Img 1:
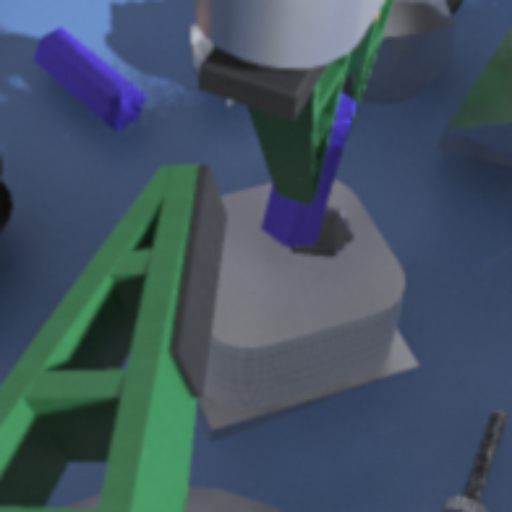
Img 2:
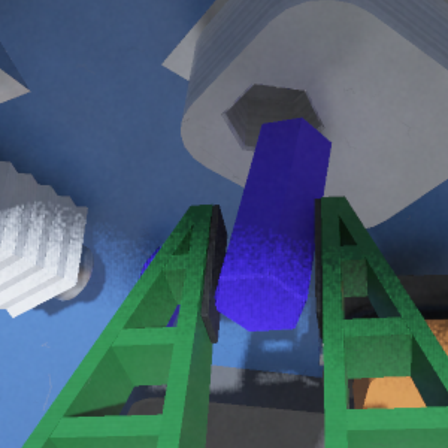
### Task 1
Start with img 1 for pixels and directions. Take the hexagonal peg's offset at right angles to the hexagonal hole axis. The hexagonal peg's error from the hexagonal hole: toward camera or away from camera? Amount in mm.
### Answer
Toward camera, 1.2 mm.
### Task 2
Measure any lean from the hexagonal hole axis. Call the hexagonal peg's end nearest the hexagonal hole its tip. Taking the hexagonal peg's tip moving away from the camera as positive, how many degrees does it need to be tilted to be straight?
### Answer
4.3°
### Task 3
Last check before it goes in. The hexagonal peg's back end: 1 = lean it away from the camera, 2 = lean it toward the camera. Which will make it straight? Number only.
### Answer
2
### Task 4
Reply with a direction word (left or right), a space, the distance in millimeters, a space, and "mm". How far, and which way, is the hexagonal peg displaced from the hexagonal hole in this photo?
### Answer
left 6.0 mm
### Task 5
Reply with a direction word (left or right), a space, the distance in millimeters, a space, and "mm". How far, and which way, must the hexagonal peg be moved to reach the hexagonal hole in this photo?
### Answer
right 6.0 mm
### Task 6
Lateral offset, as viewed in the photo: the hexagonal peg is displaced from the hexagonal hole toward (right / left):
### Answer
Left
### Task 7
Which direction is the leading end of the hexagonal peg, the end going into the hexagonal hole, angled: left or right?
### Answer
left
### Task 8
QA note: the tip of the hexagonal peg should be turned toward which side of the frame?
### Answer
Right
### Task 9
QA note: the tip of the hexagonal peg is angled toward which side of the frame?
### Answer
Left
